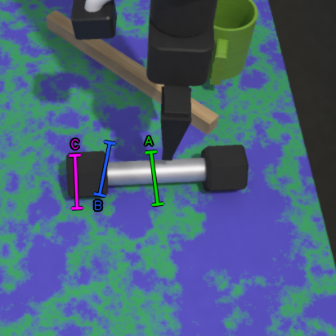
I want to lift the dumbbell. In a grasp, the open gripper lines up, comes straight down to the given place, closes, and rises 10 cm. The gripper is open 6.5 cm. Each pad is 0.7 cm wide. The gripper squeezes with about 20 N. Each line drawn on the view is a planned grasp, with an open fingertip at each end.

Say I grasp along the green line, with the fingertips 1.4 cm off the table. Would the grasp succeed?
Yes.
